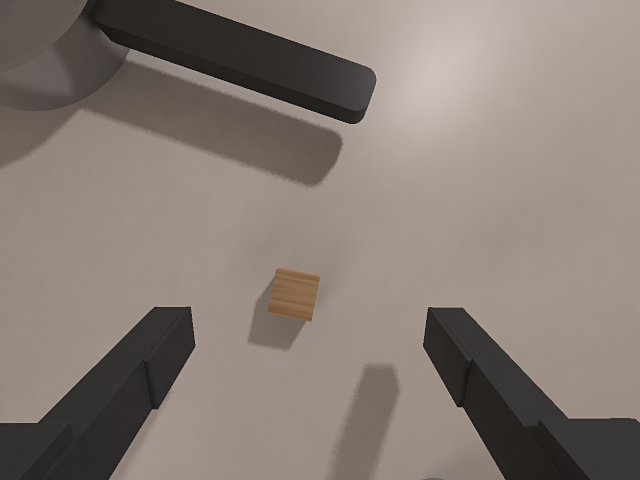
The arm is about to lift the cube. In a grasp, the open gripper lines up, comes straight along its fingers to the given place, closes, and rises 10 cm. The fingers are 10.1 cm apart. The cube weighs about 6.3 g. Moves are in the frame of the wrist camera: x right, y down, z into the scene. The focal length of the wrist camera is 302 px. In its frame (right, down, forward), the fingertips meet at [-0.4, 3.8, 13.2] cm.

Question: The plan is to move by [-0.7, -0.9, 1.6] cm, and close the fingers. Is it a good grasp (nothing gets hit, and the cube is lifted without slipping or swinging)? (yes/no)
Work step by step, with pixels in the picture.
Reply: Open fingertips: [194, 298] and [400, 299]
Their height above the table: 2.1 cm
Way in: clear.
The fingers overlap it by 0.5 cm from their tips.
Width at the pads: 2.2 cm
Once gripped, the pads press on it about 10° from head-on.
Weight: about 6.3 g
Center of mass: [294, 292]
The pads can hold that.
Answer: yes

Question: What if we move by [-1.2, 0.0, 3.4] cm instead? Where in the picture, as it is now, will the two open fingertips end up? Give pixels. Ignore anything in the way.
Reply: [198, 308] and [382, 309]

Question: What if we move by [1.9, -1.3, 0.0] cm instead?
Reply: [237, 296] and [467, 297]

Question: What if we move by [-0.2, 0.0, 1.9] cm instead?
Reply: [206, 315] and [408, 315]
